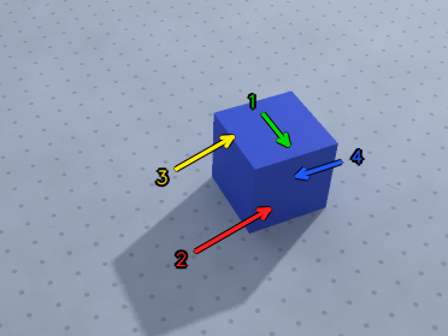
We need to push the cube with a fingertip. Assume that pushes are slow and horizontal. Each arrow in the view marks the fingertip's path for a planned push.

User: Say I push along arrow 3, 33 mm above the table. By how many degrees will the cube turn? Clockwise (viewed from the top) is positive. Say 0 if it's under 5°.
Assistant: 27
